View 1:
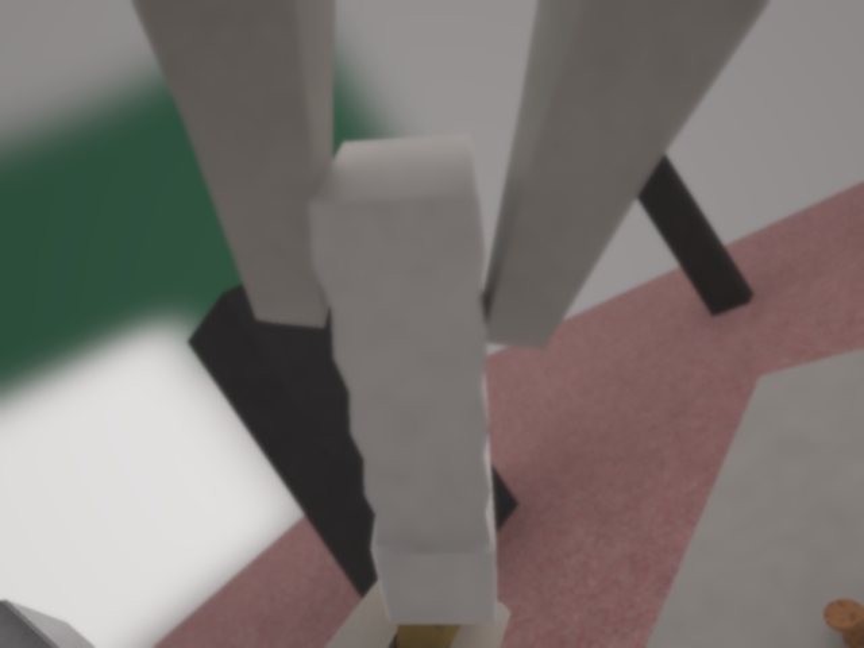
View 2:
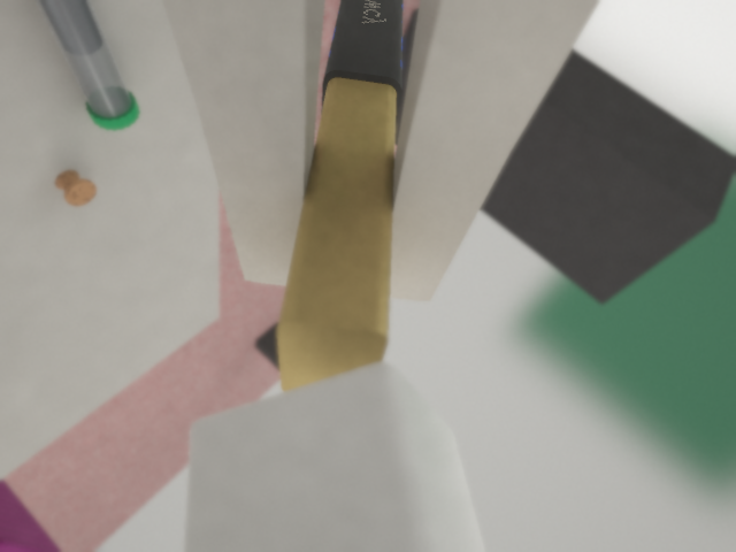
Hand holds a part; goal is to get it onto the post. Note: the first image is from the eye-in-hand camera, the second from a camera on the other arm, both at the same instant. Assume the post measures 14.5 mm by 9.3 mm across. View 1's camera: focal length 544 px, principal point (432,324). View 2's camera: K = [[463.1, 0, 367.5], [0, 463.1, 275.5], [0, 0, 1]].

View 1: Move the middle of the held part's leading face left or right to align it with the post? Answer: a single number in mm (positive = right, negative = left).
1.5
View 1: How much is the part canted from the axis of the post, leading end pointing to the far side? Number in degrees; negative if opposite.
-4
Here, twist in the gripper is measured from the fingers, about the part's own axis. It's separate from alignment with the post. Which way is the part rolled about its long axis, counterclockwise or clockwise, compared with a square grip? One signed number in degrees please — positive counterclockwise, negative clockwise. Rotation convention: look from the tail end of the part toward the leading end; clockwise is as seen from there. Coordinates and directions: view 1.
-1
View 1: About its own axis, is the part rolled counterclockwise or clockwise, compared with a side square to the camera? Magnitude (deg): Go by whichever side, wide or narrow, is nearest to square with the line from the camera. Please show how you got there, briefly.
Across its leading end, its midline runs from (393,558) to (493,556)
Square to the camera, that would run from (393,563) to (492,551)
So it's rolled about 7° clockwise
=> clockwise, 7 degrees
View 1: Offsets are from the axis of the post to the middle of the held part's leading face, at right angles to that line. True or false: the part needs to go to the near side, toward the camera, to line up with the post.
True
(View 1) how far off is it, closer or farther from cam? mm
farther, 1.0 mm
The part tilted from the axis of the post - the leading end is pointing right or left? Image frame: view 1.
right
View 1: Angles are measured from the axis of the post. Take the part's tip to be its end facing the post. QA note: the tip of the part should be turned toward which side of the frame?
Left
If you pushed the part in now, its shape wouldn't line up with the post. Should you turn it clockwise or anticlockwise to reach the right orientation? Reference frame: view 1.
Turn it clockwise.
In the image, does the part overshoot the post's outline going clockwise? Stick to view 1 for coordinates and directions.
No.
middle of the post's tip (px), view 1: (446,580)
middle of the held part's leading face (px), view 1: (443,557)
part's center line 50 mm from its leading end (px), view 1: (413,289)
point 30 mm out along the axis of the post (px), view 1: (476,480)
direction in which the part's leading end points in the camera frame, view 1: [0.07, 0.82, 0.57]
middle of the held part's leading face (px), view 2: (342,427)
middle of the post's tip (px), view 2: (329,367)
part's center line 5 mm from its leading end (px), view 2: (350,488)
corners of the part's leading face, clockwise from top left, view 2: (183,421), (389,356), (454,431), (313,469)
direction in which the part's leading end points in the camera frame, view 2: [-0.16, -0.80, 0.57]
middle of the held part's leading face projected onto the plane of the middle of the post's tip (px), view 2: (347,372)
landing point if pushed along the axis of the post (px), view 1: (439,571)
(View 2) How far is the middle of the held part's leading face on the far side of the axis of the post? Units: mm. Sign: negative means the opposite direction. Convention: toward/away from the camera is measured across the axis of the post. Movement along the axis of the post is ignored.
0.6
